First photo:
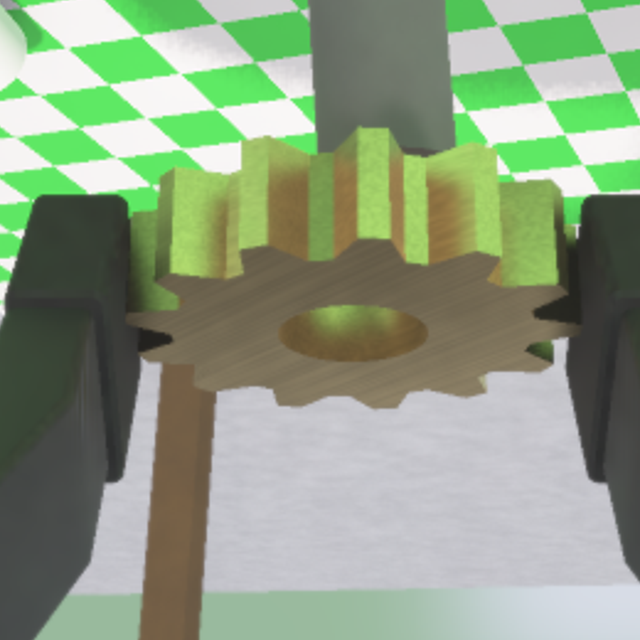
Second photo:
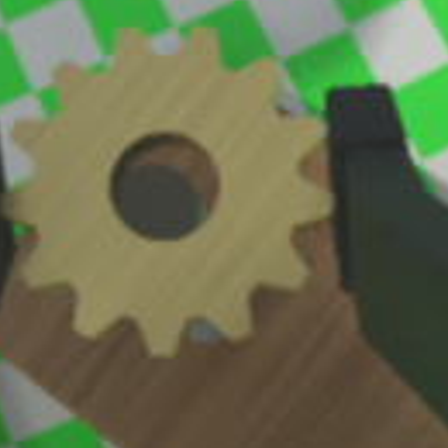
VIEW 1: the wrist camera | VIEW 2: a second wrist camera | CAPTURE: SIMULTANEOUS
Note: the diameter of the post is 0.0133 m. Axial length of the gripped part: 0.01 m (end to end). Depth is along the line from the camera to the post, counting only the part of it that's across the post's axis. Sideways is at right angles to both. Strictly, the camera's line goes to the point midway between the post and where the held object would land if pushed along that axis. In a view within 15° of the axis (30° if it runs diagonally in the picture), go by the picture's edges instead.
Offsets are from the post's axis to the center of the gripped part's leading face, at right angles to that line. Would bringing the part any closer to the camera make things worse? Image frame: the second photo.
Yes
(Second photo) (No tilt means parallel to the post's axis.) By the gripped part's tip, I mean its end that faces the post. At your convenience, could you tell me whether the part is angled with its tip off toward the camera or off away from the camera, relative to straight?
Away
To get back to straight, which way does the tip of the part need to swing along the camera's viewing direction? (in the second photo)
Toward the camera
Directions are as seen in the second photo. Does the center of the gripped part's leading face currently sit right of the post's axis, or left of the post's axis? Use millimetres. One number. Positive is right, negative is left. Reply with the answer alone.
3.2
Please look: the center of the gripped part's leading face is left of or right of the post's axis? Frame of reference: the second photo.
Right
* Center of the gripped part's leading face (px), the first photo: [352, 235]
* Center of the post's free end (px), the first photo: [388, 170]
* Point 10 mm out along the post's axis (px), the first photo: [395, 272]
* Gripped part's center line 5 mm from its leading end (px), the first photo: [352, 285]
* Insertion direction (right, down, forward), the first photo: [-0.06, -0.97, 0.25]
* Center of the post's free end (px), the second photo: [150, 210]
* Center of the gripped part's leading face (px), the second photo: [171, 197]
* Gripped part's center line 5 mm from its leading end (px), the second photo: [167, 192]
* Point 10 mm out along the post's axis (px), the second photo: [137, 188]
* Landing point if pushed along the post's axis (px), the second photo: [178, 210]
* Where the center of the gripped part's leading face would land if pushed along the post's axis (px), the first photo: [348, 171]
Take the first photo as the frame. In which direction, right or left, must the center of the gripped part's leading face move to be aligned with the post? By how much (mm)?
3.8 mm right
